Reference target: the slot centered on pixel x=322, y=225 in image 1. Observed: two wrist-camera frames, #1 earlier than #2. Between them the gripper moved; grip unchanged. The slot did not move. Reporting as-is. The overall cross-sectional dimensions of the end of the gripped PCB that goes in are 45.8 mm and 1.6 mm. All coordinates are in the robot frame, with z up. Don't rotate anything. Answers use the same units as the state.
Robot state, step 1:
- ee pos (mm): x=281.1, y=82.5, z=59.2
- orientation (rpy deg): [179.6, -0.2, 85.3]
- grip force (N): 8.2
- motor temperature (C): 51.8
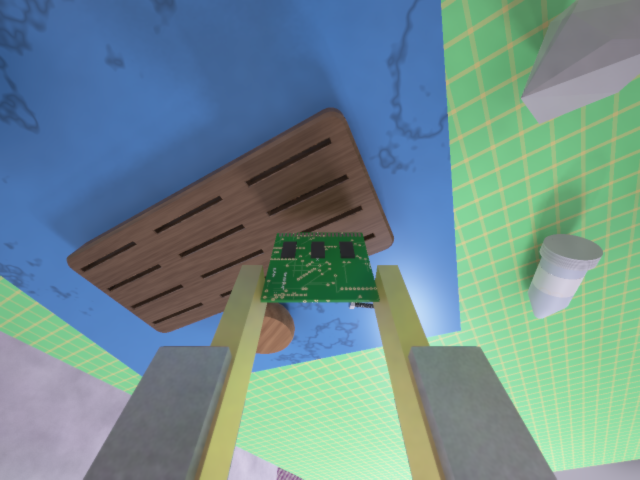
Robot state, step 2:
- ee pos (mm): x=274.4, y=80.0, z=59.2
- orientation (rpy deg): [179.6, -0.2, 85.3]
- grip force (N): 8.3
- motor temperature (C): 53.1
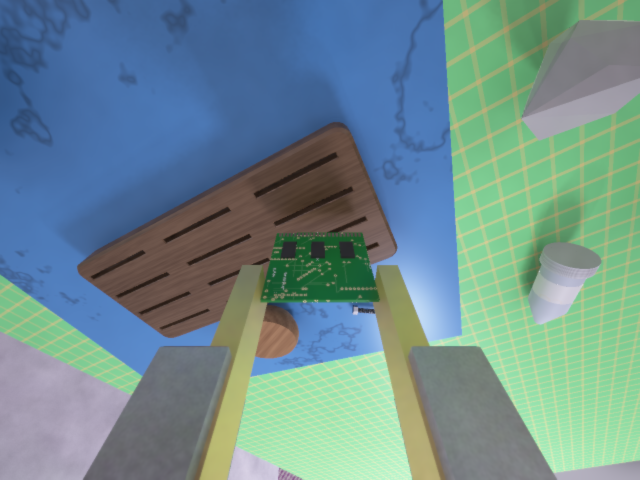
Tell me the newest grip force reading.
8.3 N
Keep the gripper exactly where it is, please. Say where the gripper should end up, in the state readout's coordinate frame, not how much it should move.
x=274.4, y=80.0, z=59.2
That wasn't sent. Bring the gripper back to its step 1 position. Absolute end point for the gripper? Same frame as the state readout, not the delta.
x=281.1, y=82.5, z=59.2
